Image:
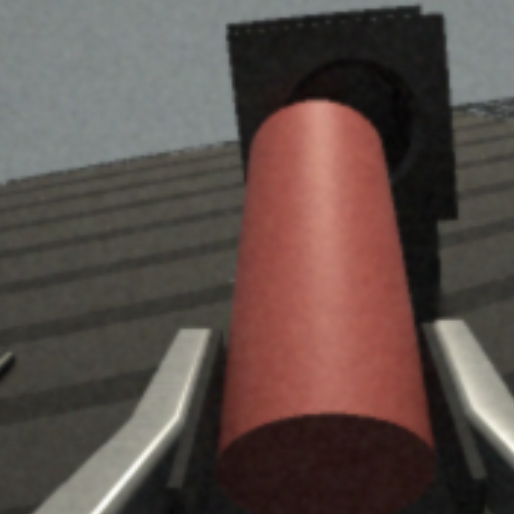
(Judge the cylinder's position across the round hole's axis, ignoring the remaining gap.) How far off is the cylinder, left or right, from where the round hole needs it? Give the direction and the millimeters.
9.7 mm left

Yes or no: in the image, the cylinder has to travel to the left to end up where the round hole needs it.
No

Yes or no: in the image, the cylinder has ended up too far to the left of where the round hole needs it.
Yes

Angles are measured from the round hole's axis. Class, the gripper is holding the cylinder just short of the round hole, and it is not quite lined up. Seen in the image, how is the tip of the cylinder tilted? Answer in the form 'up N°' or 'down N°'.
up 21°

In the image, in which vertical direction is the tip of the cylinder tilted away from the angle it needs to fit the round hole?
Up

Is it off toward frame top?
No

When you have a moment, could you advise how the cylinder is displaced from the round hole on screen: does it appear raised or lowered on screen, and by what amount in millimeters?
Lowered, 3.9 mm

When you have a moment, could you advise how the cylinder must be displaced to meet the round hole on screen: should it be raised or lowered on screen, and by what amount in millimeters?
Raised, 3.9 mm

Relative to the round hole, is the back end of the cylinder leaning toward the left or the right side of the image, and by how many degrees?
Toward the left side, 2 degrees
